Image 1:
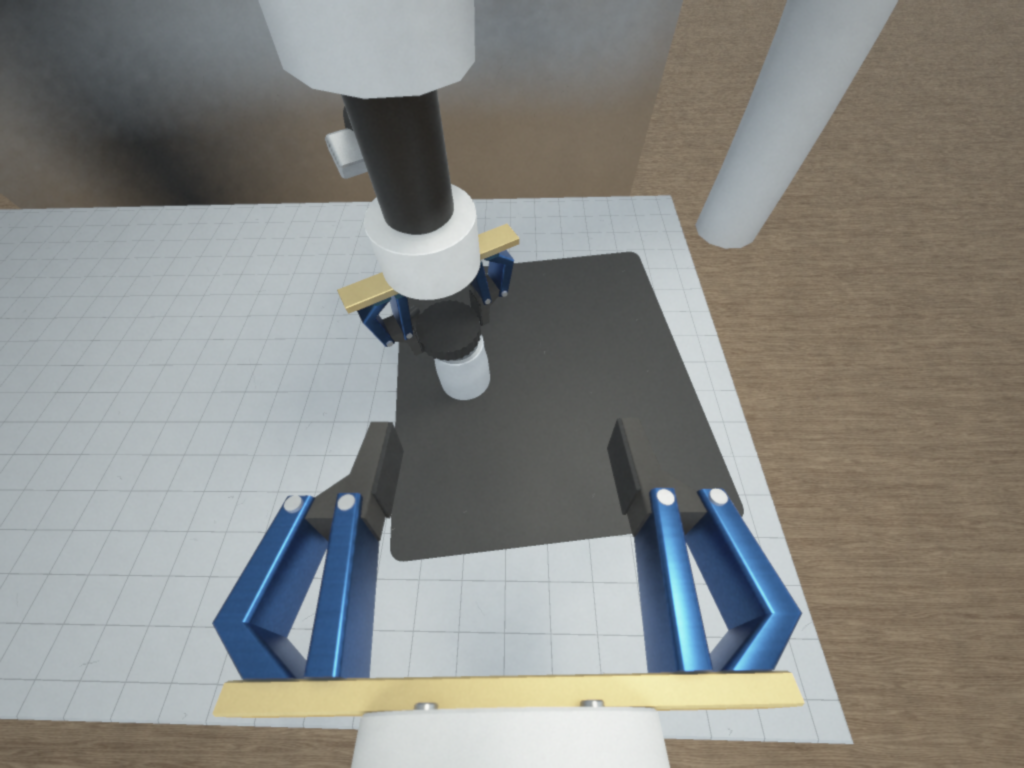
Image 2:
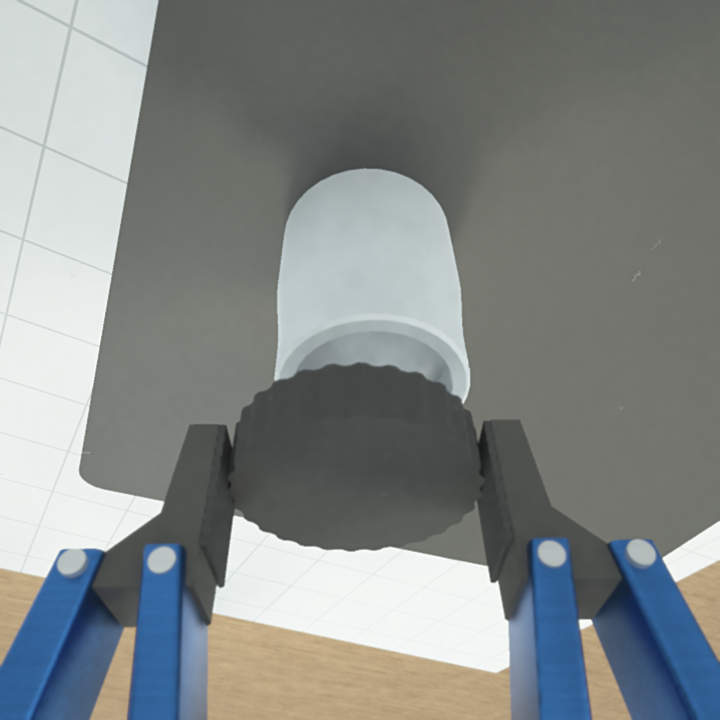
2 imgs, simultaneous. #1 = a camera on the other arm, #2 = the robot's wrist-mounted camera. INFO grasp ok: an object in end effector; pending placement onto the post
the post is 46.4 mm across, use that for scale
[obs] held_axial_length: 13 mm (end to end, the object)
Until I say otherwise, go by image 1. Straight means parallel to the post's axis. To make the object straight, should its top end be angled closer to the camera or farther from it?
It should be angled farther from the camera.
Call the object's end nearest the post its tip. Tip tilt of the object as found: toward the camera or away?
As found, the tip is tilted 2° away from the camera.
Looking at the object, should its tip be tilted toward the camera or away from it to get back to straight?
toward
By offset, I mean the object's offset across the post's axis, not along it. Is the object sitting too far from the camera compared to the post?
No
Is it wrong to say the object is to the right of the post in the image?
Yes
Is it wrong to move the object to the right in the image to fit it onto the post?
No
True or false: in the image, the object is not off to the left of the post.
False
